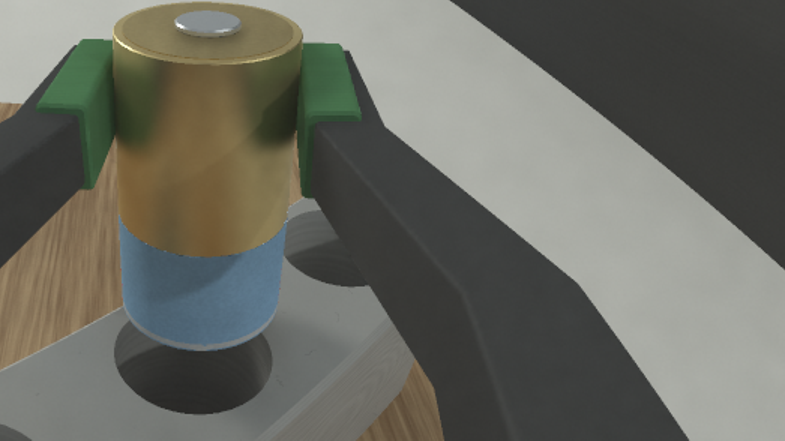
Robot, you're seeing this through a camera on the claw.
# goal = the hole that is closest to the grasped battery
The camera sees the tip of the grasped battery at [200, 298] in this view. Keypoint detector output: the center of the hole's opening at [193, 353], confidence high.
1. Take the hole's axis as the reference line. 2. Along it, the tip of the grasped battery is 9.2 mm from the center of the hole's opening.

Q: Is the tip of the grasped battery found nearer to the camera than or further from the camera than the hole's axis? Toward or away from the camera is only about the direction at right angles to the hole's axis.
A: Further
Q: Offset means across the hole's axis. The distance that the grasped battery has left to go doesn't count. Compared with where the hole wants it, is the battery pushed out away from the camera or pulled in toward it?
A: Pushed out
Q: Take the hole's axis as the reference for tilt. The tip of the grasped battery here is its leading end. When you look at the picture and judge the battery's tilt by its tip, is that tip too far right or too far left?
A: The tip is too far right.
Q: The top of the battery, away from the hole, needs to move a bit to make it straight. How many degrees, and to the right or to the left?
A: 4° to the right
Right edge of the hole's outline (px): [272, 362]
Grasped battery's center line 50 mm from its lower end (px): [206, 85]
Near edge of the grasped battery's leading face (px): [192, 351]
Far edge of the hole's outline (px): [200, 301]
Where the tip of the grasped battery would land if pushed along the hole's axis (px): [196, 327]
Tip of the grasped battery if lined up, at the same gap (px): [197, 324]
